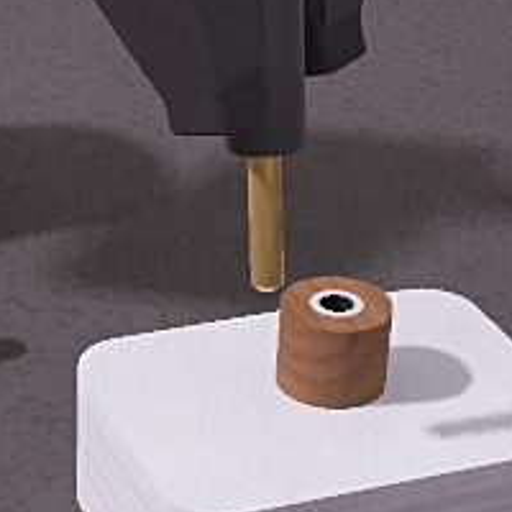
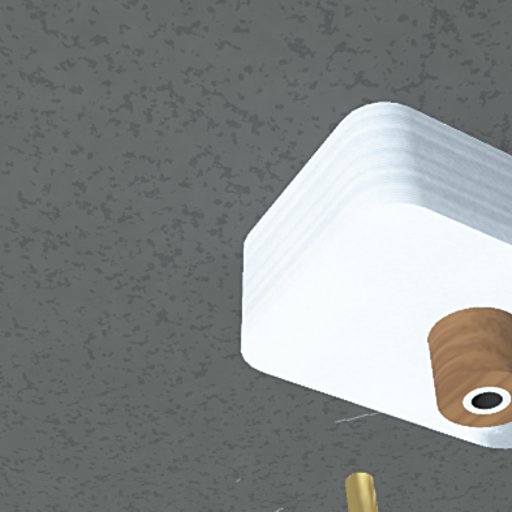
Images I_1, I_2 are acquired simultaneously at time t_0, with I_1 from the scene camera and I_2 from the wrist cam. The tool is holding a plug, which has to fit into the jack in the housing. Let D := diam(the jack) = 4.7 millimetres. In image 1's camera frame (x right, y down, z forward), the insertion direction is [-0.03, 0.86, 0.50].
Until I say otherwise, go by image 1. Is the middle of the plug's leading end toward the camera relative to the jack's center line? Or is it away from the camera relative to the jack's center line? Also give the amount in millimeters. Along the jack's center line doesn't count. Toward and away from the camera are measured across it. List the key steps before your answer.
Image 1: leading end at (267, 286), jack at (336, 303)
Image 2: leading end at (358, 478), jack at (486, 400)
Let g be the gap along the axis, d the offset away from image 1's camera, and s the offset to the right in image 1
s ≈ -8.8 mm
In image 1 it looks 1.3 mm out along the axis: 0.87 g + 0.49 d + 0.01 s = 1.3
In image 2 it looks -19.3 mm across the axis (right is positive): 0.95 d + 0.32 s = -19.3
Solving: g = 11.4 mm, d = -17.4 mm
Answer: 17.4 mm toward
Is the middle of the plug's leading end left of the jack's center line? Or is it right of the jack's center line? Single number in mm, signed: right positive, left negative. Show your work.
Leading end at (267, 286), jack at (336, 303)
Gap along the axis ≈ 11.3 mm
Pushed straight in, it lands at (262, 367)
Its miss has a component of 69.4 px left
Scale that way ≈ 7.92 px/mm
Offset = 69.4 / 7.92 = 8.8 mm
Answer: -8.8
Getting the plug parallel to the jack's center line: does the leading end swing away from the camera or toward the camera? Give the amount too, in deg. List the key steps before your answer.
If it were straight, the plug would be seen about 61° from end-on
It's seen about 68° from end-on
Its tail end leans 68 - 61 = 7° away from the camera, so its leading end points toward the camera
Answer: 7 degrees away
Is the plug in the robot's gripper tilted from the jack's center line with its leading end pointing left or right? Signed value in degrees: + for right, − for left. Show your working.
Leading end at (267, 286)
30 mm back along its center line: (261, 44)
If it were straight, that would be at (282, 53)
The difference has a component of 22.5 px left
At about 8.82 px/mm, that's 22.5 / 8.82 = 2.6 mm
Its tail end leans asin(2.6 / 30) = 5° that way, so its leading end points right
Answer: 5
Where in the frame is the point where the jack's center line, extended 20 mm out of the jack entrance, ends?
(348, 164)
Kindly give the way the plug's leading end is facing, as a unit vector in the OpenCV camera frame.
[0.05, 0.91, 0.40]
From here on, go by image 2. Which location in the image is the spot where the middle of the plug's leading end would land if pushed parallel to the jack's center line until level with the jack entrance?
(353, 409)
